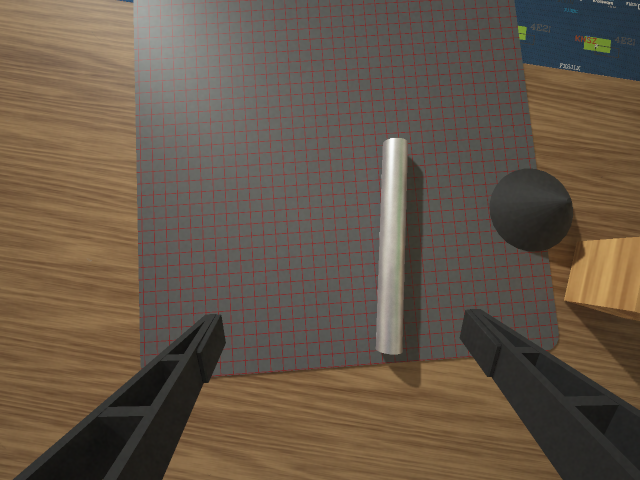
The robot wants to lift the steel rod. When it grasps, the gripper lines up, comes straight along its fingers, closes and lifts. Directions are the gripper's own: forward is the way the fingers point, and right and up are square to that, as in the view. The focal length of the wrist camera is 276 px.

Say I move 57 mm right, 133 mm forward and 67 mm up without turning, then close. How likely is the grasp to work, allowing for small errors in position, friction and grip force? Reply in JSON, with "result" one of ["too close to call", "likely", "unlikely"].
{"result": "unlikely"}
